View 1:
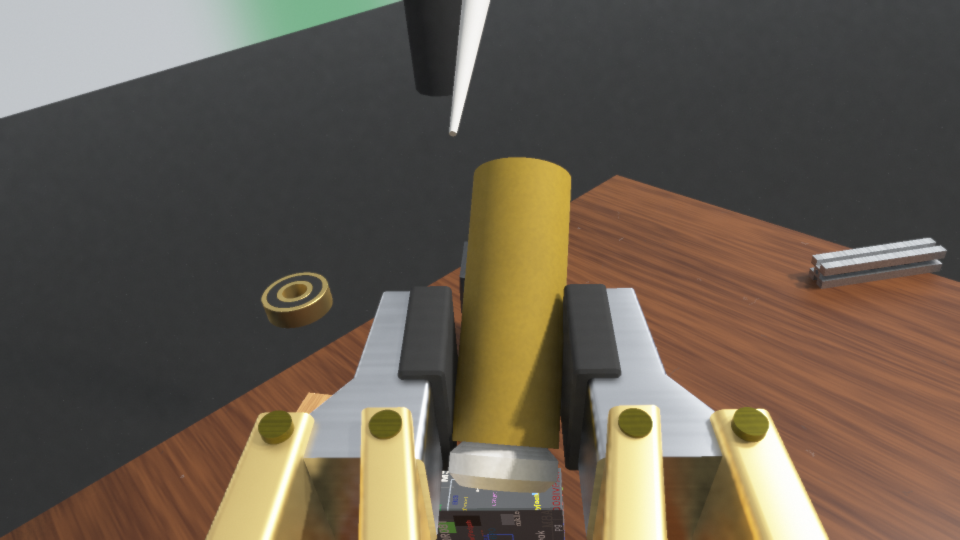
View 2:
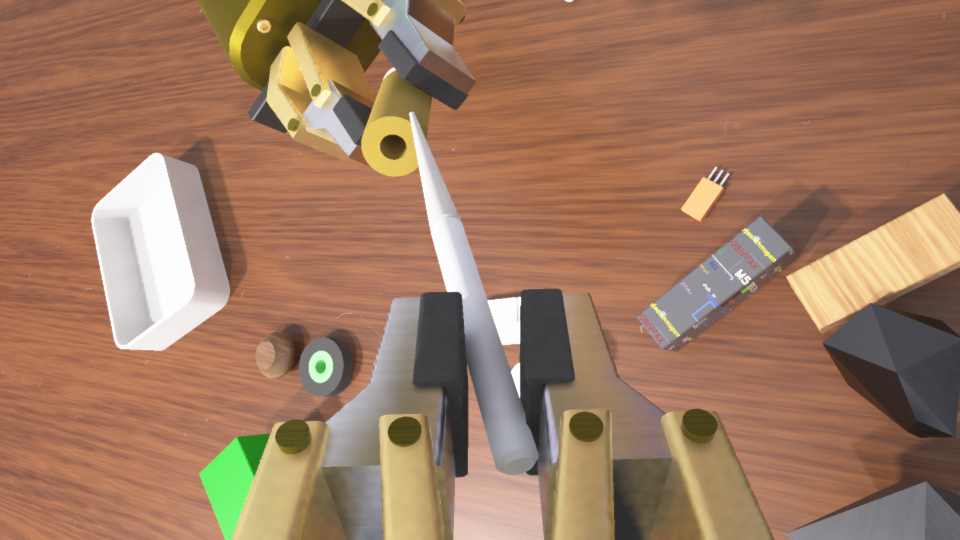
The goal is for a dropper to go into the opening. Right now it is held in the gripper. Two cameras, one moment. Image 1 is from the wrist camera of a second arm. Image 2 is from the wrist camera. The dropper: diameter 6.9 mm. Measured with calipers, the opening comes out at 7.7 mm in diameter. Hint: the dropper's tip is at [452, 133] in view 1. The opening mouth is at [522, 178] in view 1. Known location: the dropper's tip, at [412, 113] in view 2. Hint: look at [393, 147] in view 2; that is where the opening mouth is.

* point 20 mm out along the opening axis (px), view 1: [528, 83]
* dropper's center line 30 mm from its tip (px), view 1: [470, 29]
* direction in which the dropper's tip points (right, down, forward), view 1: [-0.11, 0.85, -0.51]
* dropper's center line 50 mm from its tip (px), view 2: [448, 233]
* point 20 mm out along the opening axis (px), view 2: [386, 176]
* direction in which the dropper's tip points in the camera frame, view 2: [-0.23, -0.69, 0.69]
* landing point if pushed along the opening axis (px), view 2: [413, 105]
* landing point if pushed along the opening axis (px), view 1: [449, 168]
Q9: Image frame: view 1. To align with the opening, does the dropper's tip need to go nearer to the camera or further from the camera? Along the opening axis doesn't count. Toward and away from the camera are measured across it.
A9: further
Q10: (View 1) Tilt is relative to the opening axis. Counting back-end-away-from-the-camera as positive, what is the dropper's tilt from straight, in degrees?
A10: 17 degrees
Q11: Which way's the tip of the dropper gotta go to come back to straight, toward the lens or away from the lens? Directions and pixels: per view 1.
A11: Away
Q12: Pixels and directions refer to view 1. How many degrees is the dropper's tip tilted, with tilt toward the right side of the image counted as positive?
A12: -2°
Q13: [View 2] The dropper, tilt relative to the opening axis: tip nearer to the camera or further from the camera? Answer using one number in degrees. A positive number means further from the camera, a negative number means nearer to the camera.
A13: -8
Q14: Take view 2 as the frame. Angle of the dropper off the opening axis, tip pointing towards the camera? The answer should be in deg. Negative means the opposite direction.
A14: 8
